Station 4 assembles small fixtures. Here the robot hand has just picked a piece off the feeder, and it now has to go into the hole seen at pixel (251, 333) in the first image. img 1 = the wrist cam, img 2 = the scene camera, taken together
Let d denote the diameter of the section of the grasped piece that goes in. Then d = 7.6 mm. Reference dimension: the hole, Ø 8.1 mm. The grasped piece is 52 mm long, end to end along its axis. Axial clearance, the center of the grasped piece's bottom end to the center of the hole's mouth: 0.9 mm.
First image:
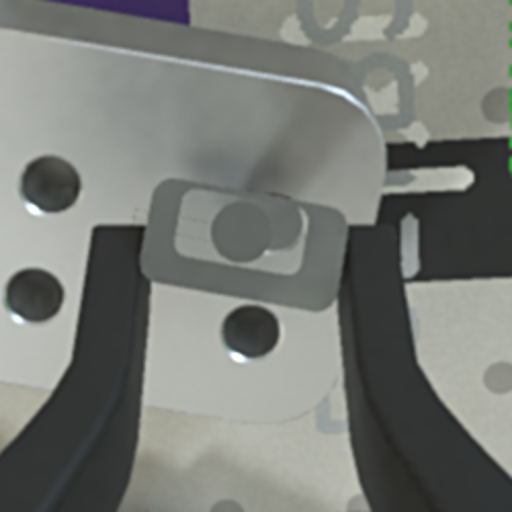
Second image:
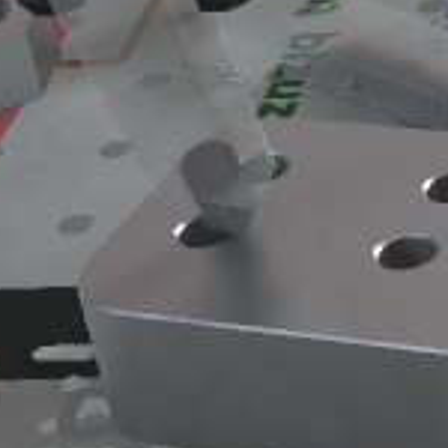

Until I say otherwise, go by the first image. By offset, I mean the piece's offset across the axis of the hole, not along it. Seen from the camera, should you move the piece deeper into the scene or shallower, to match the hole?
Deeper
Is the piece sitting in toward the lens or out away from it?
in
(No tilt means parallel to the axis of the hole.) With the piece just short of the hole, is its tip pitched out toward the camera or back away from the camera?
Back away from the camera
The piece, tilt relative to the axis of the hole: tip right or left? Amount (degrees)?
0°
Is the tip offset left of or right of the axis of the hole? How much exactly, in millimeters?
1.2 mm left
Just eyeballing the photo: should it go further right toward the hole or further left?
It should go further right.
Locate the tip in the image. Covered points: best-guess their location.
(241, 229)
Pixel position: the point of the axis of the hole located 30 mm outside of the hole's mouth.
(254, 456)
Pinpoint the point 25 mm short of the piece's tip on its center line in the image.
(242, 235)
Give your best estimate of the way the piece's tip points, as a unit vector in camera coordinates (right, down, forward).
[0.01, 0.12, 0.99]
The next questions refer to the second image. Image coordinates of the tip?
(236, 222)
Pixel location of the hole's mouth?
(260, 167)
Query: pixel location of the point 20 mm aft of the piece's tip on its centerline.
(193, 132)
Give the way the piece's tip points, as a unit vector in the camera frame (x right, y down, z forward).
[0.17, 0.64, 0.75]
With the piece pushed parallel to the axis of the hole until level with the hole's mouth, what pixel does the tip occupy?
(237, 227)
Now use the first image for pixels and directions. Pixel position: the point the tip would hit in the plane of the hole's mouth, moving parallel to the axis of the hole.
(241, 227)
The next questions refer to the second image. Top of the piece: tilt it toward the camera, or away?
Away
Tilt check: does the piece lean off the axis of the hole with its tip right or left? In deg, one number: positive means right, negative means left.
8
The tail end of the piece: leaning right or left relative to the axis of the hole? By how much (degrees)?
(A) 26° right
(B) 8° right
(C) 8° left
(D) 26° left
C
